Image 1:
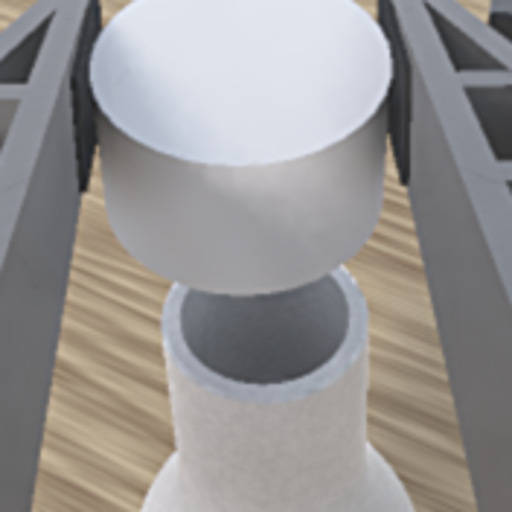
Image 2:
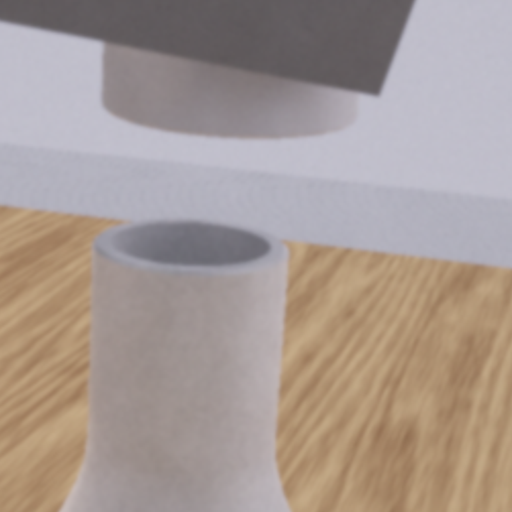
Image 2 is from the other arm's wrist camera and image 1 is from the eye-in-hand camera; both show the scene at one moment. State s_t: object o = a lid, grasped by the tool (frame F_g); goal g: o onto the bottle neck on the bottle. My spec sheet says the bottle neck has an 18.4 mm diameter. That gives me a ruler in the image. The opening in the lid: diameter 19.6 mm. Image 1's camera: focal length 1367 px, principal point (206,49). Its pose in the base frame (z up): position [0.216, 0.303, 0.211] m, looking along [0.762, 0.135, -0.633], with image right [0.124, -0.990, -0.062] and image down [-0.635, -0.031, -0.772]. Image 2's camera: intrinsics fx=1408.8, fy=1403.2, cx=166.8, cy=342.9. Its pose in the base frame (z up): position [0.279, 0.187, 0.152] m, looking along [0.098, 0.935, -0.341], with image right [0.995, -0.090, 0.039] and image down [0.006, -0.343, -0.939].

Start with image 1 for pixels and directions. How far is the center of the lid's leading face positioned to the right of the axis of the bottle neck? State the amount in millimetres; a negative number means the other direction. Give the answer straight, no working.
-1
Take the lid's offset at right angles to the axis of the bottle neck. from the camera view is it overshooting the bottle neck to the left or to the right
to the left
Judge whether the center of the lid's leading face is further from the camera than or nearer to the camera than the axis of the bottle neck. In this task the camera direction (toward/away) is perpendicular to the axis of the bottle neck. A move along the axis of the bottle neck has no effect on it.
Further
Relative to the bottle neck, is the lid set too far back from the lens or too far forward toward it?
Too far back from the lens, 3 mm.
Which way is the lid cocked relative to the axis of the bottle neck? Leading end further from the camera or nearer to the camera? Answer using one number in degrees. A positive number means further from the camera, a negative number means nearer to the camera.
0
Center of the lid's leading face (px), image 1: (243,190)
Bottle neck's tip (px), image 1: (264,314)
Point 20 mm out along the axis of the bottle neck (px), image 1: (255,151)
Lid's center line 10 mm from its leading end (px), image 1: (241,102)
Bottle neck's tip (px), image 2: (190,243)
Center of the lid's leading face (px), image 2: (229,110)
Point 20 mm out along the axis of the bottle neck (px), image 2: (200,27)
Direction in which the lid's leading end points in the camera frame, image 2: [-0.04, 0.93, 0.36]
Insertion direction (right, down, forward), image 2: [-0.04, 0.94, 0.34]
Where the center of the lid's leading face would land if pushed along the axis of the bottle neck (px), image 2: (222,238)
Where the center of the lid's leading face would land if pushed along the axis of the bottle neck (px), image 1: (249,286)
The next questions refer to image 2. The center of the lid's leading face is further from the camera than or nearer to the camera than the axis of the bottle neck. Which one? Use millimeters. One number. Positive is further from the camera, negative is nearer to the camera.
+2
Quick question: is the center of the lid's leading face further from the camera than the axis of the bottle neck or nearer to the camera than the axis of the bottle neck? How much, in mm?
Further, 2 mm
